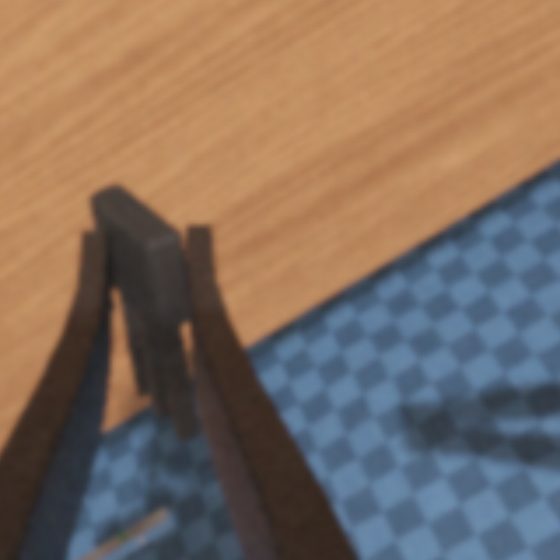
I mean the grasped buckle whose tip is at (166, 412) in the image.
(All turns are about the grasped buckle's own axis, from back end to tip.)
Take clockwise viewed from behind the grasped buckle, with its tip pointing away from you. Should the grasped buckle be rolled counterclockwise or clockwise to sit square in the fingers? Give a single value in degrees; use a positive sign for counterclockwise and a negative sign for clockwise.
-29
